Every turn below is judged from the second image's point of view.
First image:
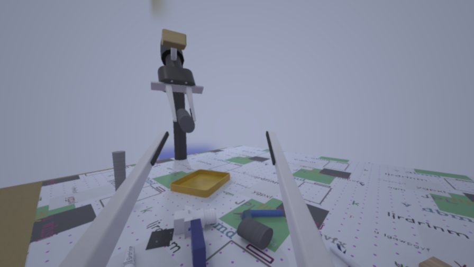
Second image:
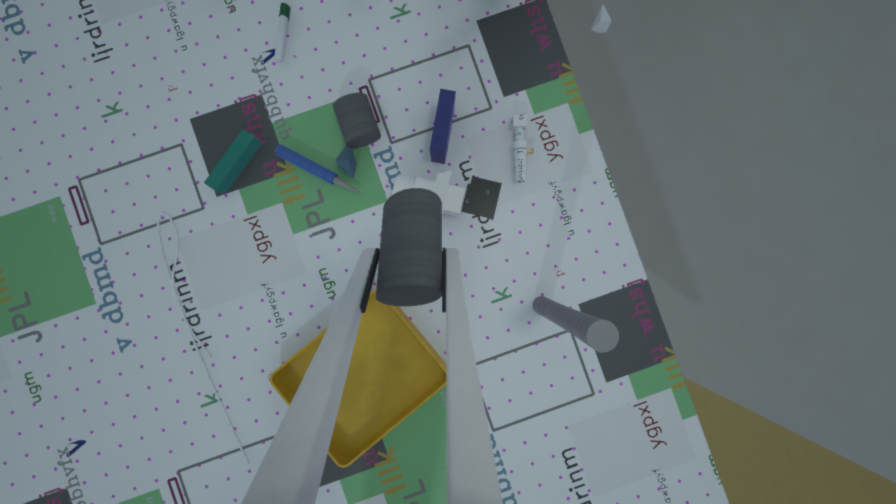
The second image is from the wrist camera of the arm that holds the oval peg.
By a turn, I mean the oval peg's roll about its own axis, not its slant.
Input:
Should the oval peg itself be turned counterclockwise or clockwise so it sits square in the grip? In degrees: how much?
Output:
24° counterclockwise
